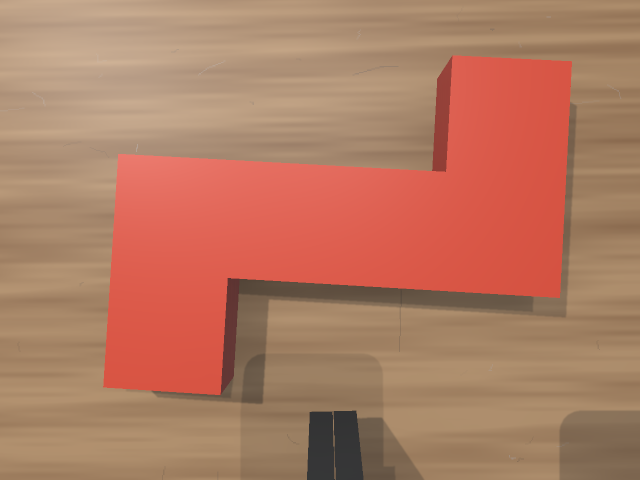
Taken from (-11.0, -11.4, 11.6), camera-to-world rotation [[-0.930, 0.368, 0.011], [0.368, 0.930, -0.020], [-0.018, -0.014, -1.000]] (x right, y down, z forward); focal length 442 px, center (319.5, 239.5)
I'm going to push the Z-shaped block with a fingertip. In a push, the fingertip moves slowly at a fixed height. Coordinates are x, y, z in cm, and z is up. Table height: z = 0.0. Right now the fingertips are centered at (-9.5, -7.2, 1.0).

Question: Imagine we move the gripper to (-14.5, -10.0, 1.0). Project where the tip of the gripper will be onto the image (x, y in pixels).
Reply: (487, 248)

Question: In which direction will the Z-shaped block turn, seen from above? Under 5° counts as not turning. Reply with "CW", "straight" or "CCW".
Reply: CCW
